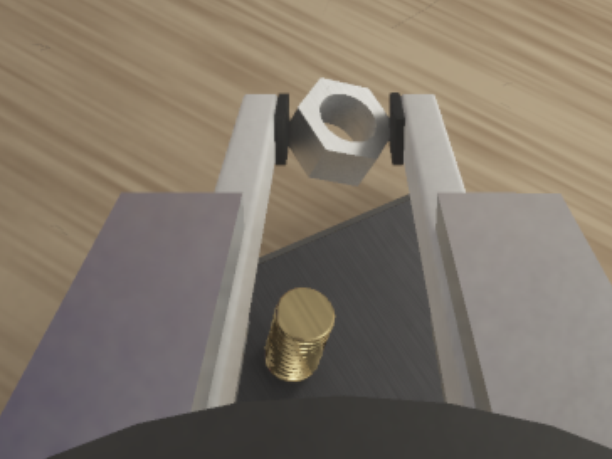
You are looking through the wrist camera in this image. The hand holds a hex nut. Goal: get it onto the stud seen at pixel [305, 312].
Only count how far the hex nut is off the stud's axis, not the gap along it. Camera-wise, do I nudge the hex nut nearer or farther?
nearer

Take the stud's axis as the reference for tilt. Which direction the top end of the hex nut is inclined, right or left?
It is inclined to the right.

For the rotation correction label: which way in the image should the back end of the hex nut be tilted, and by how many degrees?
Left, 12°

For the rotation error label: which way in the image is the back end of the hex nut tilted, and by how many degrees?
Right, 12°
